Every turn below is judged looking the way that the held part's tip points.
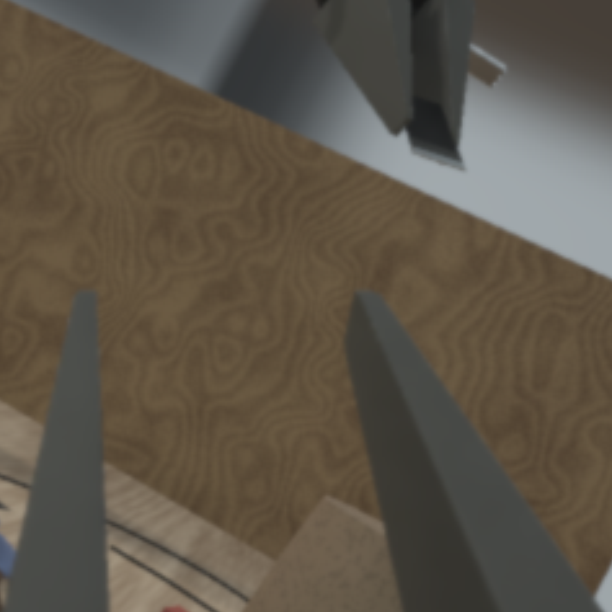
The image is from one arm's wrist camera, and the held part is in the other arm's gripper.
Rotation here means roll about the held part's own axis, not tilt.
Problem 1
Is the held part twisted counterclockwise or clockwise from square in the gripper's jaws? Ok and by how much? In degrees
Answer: 12° clockwise
